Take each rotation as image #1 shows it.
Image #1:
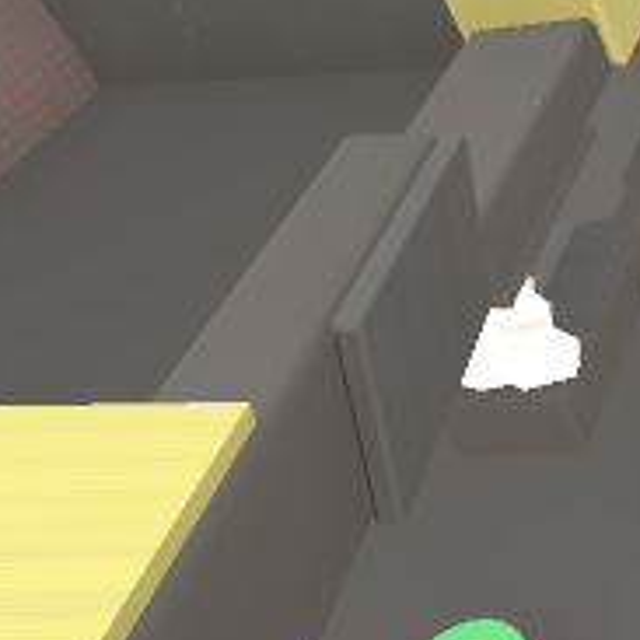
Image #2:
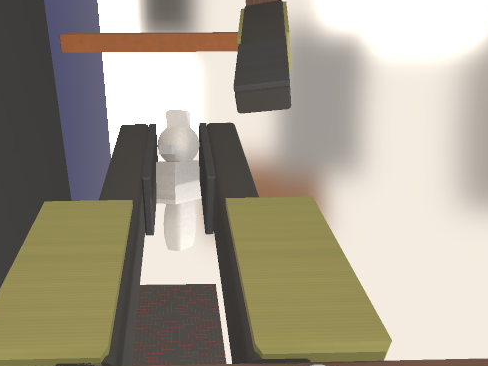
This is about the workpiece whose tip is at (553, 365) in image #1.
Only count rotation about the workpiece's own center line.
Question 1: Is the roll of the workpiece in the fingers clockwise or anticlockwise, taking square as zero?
Clockwise
